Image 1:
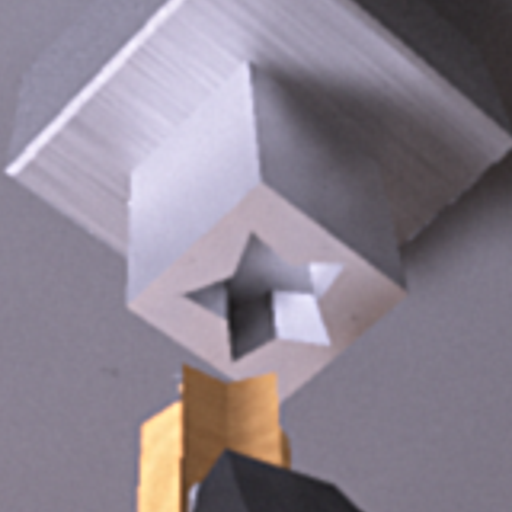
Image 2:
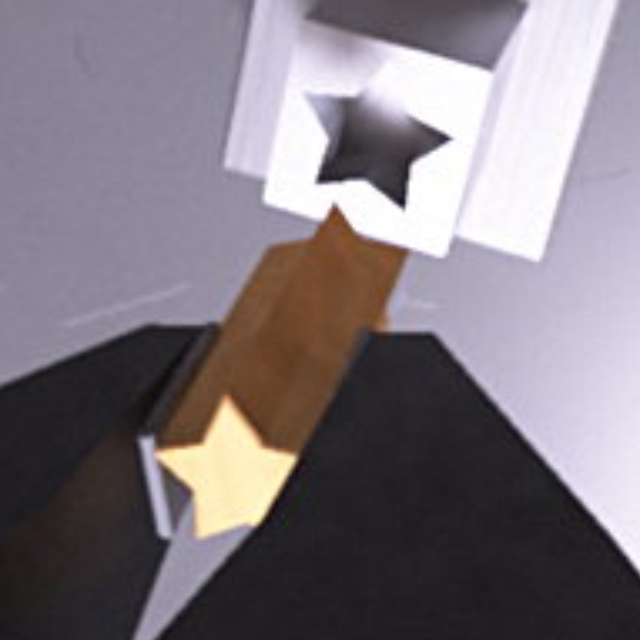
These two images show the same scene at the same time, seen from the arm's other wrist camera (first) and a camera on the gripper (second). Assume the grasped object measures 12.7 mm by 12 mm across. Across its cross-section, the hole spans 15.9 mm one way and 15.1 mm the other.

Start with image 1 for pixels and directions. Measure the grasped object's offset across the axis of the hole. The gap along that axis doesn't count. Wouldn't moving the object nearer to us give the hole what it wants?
No
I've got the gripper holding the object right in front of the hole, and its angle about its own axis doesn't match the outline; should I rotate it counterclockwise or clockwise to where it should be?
Rotate it 16° clockwise.
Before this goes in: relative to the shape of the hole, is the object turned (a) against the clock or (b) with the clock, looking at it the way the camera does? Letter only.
a
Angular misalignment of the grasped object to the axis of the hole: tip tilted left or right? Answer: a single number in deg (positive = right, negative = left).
2
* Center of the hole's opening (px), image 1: [268, 301]
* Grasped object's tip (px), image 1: [220, 412]
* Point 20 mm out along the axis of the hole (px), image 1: [282, 442]
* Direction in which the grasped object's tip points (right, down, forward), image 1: [0.00, -0.49, 0.87]
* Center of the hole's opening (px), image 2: [373, 139]
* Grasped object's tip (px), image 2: [341, 267]
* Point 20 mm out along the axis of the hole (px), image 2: [316, 223]
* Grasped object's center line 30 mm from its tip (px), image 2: [247, 458]
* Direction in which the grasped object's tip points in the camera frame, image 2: [0.04, -0.46, 0.89]
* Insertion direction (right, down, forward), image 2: [0.07, -0.45, 0.89]
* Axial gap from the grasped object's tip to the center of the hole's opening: 17.4 mm
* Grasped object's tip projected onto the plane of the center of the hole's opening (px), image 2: [387, 189]
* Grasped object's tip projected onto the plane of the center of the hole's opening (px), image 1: [214, 291]
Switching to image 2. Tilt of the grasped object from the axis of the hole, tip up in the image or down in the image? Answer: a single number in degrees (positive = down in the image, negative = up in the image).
-1
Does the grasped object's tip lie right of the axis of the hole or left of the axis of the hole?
Right
